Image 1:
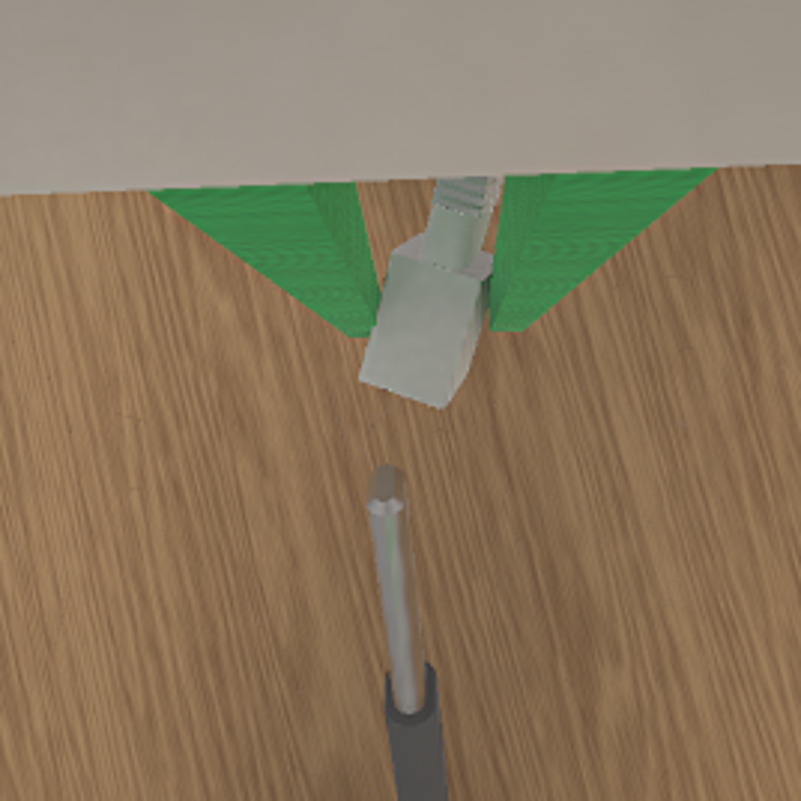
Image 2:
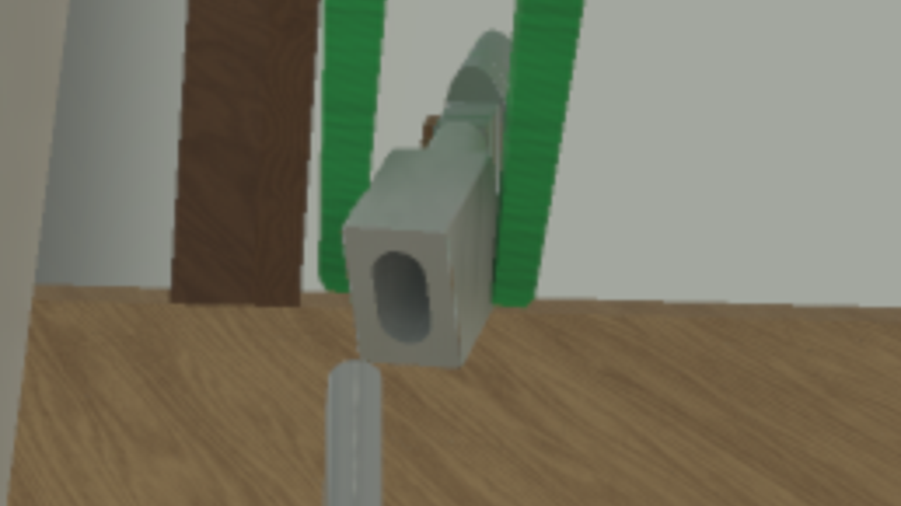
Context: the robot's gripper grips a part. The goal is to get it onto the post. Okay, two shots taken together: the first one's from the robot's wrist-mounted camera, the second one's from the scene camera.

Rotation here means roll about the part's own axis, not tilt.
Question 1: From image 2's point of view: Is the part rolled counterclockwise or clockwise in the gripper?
Counterclockwise
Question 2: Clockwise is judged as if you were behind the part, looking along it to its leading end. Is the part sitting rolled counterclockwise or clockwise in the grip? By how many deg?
13° clockwise
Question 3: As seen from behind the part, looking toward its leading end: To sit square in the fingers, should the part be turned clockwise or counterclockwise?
Counterclockwise
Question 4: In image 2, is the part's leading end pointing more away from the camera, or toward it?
Toward
